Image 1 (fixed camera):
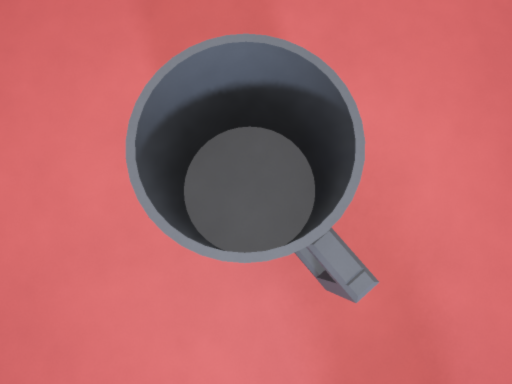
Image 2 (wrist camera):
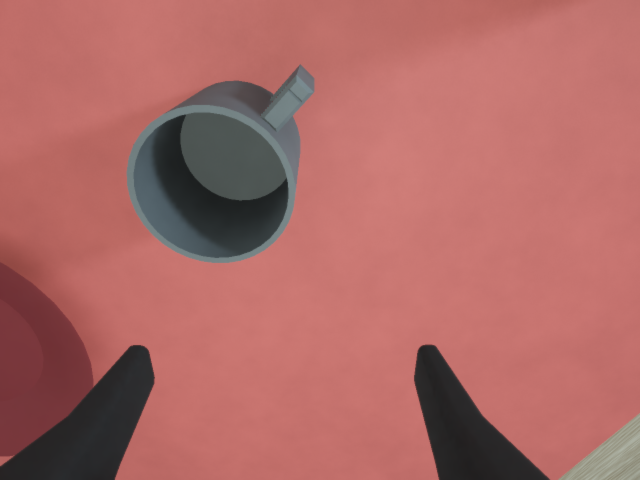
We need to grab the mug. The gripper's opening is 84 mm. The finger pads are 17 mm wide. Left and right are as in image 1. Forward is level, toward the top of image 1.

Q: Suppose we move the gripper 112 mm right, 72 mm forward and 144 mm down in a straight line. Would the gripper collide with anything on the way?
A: No
